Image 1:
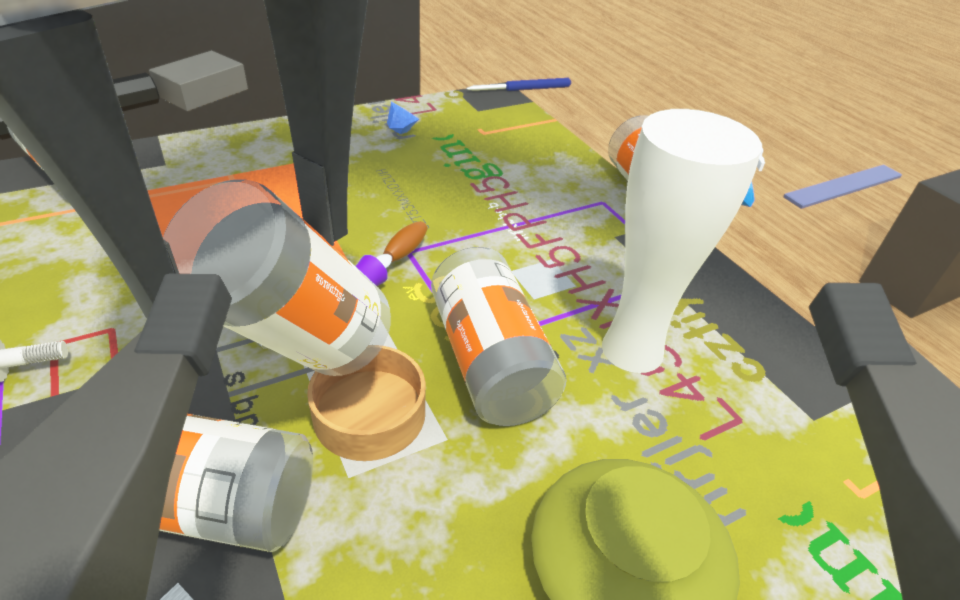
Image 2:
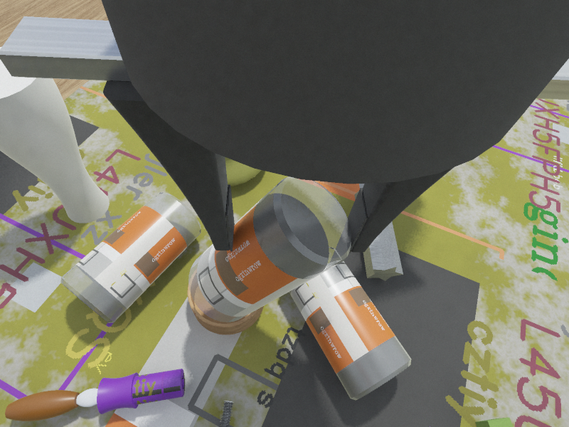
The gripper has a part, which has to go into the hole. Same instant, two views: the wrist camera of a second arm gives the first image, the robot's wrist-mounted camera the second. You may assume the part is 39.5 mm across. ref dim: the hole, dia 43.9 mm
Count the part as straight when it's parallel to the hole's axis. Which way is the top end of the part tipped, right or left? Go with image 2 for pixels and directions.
It's tipped right.
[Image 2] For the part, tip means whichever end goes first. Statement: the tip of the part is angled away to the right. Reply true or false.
false
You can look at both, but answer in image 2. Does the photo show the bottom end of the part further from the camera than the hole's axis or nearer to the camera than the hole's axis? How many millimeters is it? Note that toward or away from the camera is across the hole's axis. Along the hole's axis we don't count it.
9.3 mm nearer
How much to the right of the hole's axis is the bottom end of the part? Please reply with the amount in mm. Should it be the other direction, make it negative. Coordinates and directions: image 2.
-2.4
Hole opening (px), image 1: [367, 386]
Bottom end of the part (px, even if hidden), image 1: [344, 326]
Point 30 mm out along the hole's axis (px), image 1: [362, 334]
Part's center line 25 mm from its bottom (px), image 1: [312, 305]
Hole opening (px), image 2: [226, 287]
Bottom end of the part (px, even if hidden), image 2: [222, 285]
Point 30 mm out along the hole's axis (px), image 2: [222, 267]
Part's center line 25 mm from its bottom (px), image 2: [246, 268]
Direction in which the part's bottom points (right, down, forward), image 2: [-0.59, 0.49, 0.65]
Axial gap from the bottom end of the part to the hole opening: 27.8 mm
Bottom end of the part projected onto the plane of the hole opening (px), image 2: [225, 302]
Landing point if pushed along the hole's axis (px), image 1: [350, 374]
